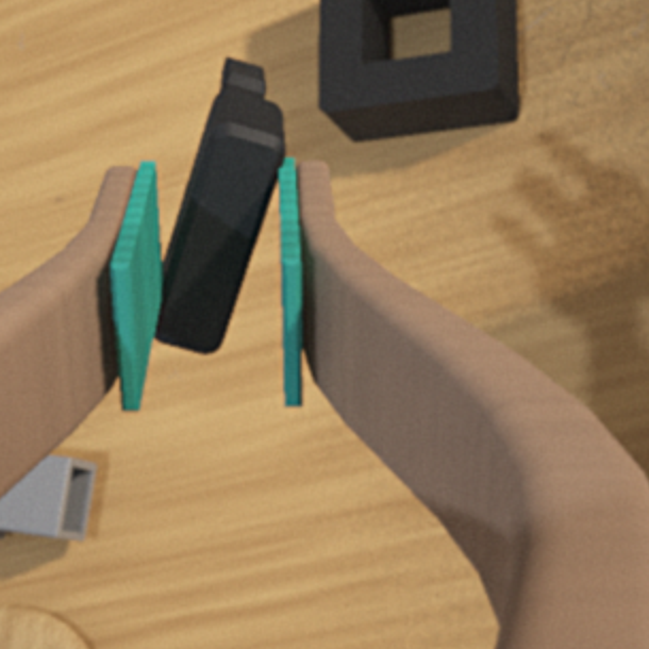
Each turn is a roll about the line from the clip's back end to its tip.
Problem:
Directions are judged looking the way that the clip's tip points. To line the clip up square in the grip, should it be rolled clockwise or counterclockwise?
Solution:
Counterclockwise
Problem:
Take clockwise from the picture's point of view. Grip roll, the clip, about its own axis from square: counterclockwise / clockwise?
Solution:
Clockwise
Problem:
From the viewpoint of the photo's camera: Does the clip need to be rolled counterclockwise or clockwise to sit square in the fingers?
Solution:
Counterclockwise
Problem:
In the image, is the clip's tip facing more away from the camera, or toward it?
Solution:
Away
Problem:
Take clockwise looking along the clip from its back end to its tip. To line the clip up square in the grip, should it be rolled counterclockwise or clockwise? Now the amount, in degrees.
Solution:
19 degrees counterclockwise
